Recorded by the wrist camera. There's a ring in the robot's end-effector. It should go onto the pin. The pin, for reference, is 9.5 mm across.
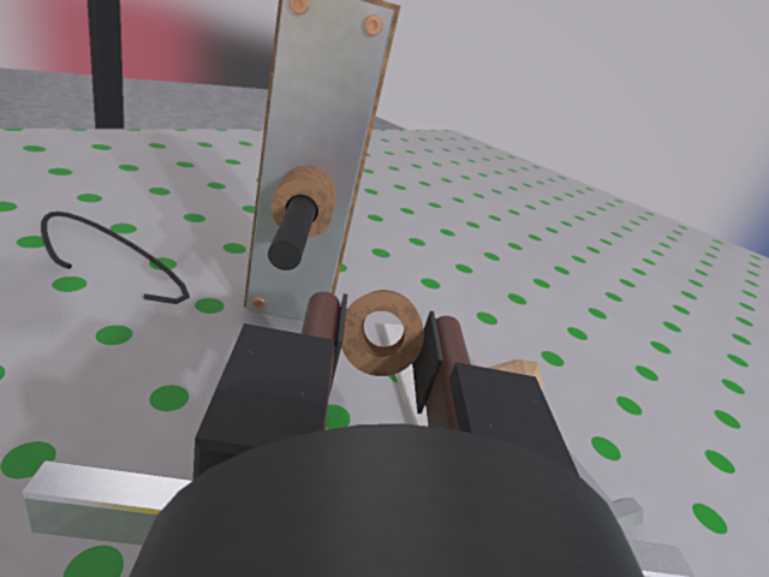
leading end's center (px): [383, 326]
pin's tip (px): [284, 255]
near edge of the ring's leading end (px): [392, 290]
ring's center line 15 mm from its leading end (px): [381, 332]
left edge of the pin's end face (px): [267, 253]
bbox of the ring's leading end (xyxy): [347, 290, 420, 363]
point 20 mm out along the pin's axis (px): [270, 292]
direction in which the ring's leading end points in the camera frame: [0.04, -0.02, 1.00]
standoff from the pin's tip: 8.3 mm
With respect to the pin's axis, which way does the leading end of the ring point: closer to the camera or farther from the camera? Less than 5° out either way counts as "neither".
farther
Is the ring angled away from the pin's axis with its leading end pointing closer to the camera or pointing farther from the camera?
farther
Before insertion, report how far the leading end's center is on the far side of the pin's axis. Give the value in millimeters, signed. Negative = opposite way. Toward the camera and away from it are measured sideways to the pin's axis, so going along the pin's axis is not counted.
+13.4
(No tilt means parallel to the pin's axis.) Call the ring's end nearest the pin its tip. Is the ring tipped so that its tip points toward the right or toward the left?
Its tip points toward the right.
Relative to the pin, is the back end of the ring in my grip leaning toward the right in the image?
No
